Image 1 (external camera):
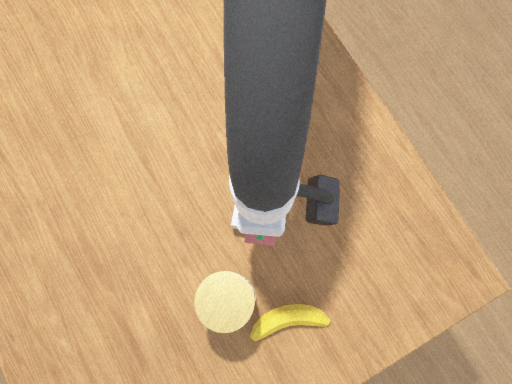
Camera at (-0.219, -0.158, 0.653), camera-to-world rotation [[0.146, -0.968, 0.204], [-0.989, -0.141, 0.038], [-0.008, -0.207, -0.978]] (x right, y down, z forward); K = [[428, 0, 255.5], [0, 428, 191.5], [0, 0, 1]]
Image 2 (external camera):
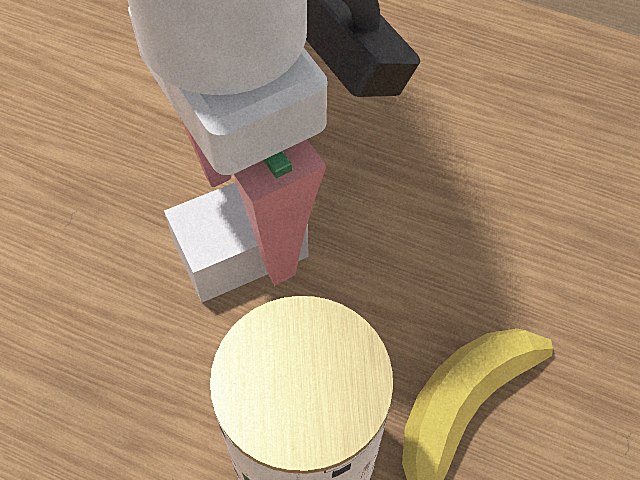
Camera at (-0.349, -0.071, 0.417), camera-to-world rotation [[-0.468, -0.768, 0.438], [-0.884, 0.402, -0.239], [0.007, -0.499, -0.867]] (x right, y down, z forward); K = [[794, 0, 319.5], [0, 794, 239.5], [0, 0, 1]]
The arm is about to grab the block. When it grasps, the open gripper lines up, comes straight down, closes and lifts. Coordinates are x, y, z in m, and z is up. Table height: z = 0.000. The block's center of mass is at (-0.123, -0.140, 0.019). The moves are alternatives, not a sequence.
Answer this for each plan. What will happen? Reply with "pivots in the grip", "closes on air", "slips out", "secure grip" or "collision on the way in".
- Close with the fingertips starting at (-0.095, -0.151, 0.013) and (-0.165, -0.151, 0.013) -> secure grip
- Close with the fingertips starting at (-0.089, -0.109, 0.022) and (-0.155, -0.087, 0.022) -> slips out
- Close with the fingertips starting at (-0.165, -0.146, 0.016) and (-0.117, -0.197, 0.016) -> slips out
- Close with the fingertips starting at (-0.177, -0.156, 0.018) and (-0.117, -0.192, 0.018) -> slips out
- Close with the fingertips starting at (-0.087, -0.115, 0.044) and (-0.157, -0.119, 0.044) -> closes on air
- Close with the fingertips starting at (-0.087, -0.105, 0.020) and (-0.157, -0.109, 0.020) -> secure grip
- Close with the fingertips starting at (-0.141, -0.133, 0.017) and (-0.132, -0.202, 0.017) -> collision on the way in
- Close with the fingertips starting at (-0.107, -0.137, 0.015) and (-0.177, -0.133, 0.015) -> collision on the way in
